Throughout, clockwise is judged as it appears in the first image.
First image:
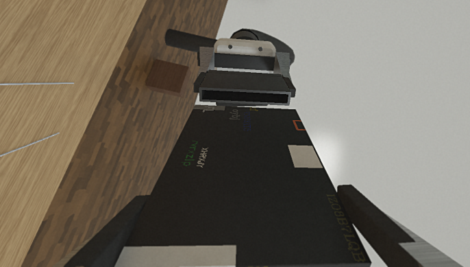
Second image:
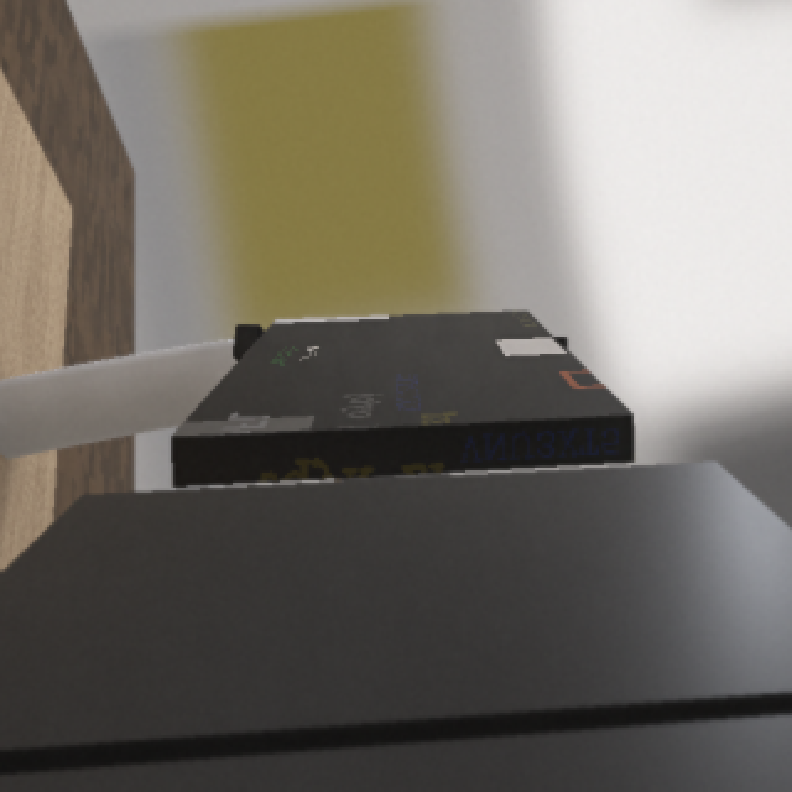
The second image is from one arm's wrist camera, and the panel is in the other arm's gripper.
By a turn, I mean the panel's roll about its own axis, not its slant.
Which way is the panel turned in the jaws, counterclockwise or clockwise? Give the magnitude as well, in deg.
clockwise, 4 deg
